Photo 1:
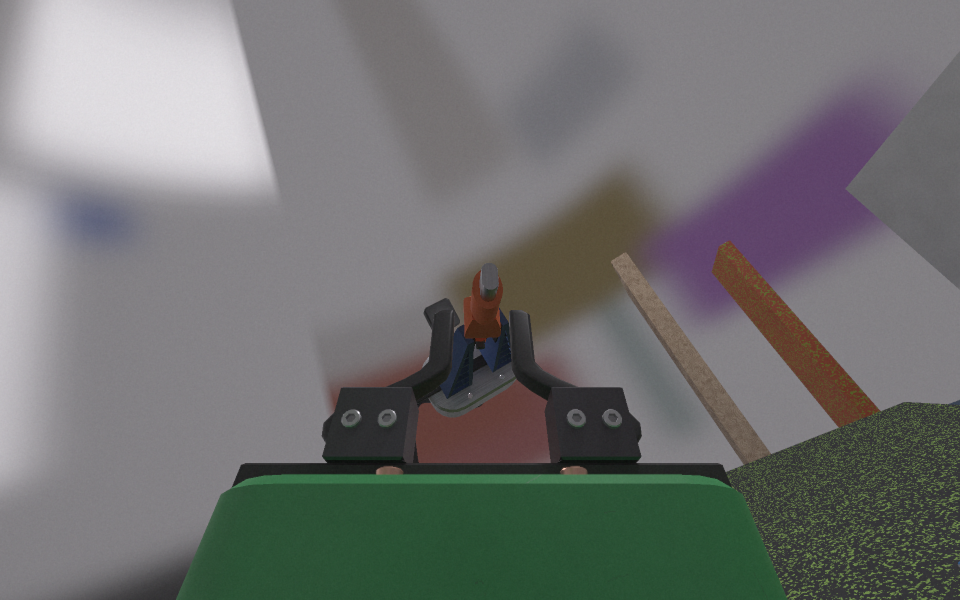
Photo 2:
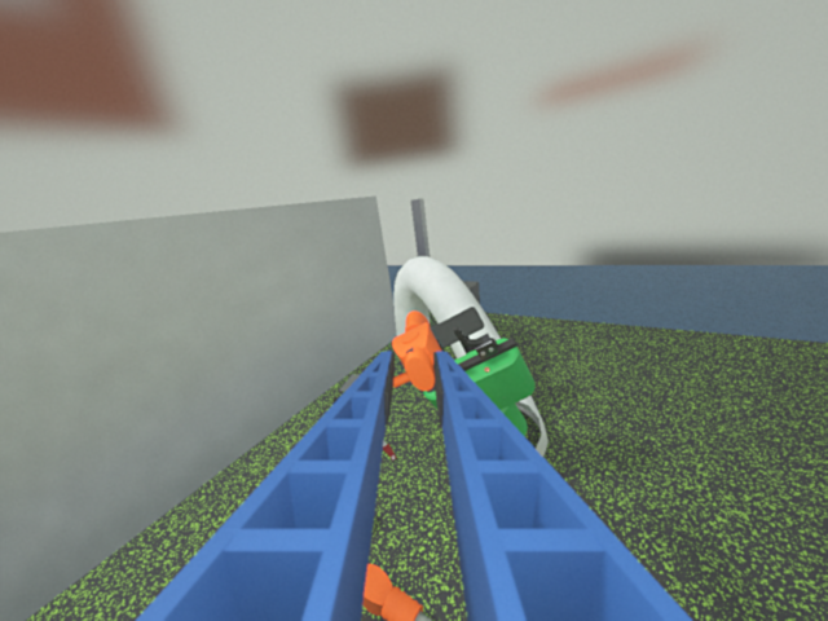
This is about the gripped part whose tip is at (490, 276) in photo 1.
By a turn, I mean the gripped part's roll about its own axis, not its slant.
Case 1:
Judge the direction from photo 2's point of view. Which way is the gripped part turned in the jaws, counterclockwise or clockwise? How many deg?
counterclockwise, 27 degrees
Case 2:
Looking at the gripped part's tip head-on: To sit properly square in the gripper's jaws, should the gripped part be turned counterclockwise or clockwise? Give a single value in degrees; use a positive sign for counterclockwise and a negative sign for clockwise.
27
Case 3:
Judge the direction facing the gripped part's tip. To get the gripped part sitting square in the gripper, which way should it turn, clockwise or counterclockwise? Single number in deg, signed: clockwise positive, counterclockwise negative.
-27
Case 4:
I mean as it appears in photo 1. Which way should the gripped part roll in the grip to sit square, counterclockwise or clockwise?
counterclockwise
